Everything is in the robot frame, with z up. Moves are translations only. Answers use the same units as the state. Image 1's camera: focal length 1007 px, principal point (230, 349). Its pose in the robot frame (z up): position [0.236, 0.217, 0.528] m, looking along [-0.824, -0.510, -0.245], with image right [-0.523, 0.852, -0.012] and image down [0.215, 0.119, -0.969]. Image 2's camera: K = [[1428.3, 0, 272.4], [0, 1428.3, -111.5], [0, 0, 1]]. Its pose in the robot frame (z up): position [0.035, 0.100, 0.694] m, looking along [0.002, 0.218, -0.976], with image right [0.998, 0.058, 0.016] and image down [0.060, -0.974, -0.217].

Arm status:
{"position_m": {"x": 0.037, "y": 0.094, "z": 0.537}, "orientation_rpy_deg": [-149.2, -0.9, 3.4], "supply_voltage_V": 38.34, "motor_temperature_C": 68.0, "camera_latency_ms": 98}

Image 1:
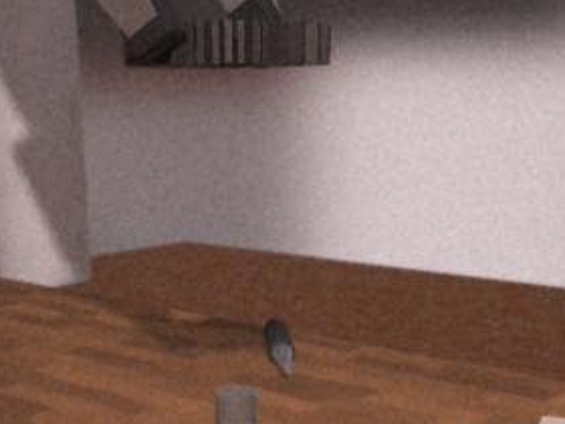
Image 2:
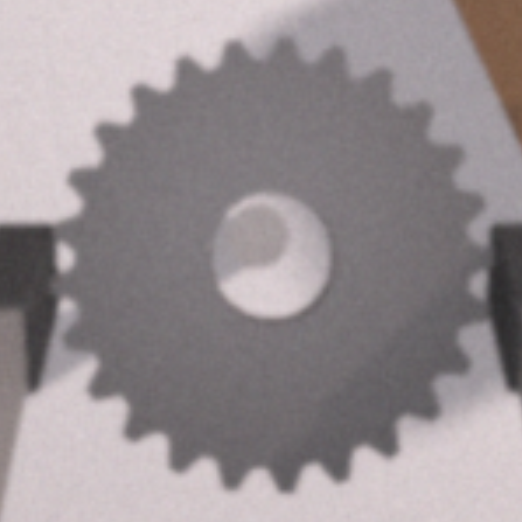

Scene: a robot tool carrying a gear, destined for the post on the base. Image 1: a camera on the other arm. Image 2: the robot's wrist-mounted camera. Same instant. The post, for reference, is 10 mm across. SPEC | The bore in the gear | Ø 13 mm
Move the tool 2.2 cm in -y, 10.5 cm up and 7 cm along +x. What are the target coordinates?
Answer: {"x": 0.107, "y": 0.072, "z": 0.642}
